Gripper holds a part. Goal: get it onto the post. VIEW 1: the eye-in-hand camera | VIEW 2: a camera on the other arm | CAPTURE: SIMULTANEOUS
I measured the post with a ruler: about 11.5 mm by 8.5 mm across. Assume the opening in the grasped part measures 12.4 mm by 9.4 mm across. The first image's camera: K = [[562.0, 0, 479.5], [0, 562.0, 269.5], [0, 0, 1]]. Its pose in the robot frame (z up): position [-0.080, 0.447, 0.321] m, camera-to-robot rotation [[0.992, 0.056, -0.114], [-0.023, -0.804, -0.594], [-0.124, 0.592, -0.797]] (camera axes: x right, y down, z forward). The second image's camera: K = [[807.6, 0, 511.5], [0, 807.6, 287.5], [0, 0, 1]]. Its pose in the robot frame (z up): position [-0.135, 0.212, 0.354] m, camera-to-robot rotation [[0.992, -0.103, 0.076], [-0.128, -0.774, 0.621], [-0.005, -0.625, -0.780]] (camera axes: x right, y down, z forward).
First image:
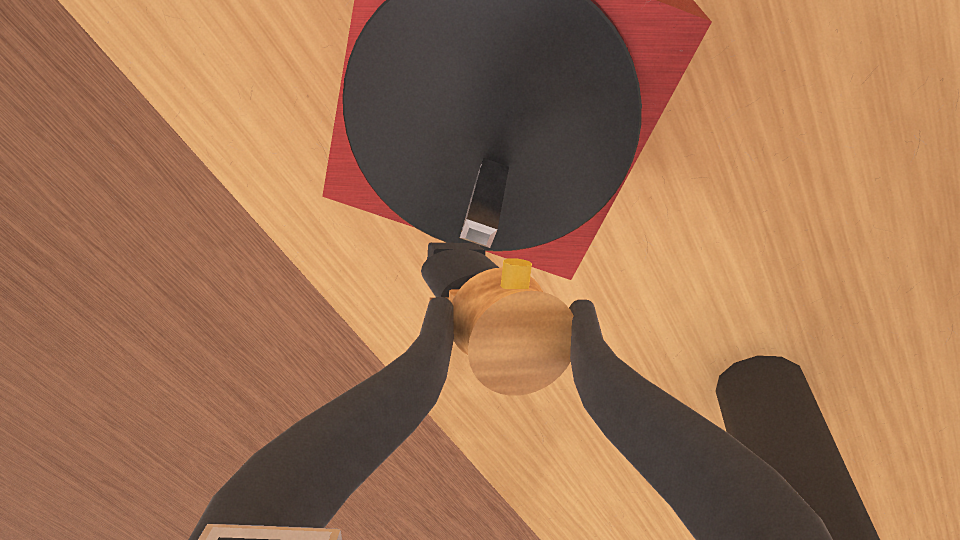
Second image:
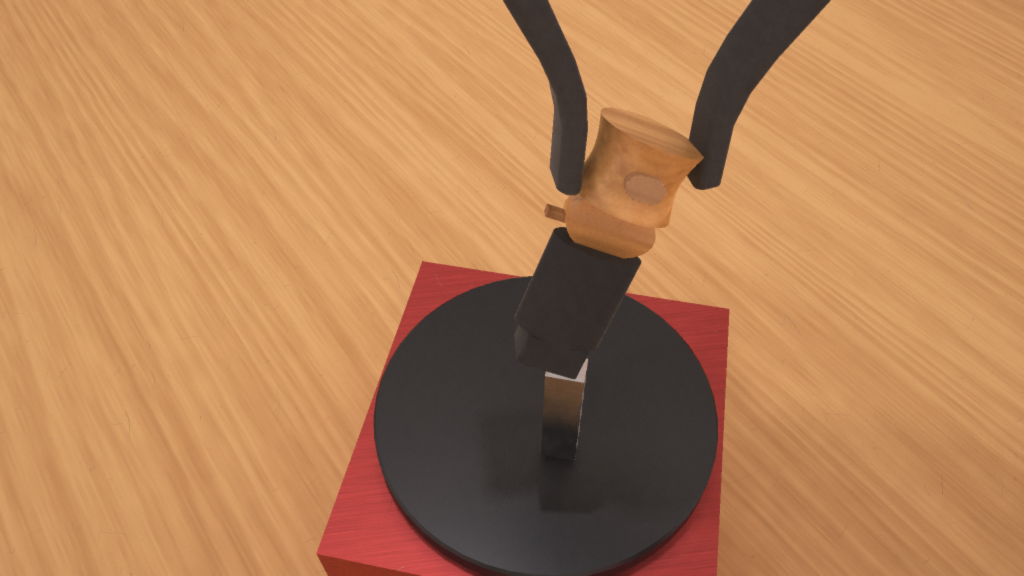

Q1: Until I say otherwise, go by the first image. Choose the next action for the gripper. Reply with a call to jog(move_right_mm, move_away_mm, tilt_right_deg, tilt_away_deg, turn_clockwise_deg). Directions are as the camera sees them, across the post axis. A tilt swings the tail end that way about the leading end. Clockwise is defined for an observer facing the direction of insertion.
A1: jog(6.4, -5.8, -19, 25, 10)
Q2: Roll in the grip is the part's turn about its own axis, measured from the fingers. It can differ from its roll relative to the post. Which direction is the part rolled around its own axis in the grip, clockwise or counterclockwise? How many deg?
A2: clockwise, 6°
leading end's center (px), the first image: x=451, y=263
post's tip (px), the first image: x=477, y=236
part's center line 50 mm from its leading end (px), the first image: x=498, y=315
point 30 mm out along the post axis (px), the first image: x=465, y=289
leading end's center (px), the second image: x=544, y=356
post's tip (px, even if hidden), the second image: x=567, y=363
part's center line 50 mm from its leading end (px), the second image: x=619, y=200
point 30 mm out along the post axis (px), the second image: x=572, y=300
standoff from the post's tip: 11.1 mm
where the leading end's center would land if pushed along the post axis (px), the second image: x=543, y=378
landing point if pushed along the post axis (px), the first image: x=456, y=245
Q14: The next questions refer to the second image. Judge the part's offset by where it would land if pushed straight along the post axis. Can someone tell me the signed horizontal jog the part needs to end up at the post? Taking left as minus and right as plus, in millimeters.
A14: +6.6 mm
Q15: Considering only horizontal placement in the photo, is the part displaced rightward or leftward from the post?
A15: It's displaced leftward.
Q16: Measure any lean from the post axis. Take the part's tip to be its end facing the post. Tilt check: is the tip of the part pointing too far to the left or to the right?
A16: left
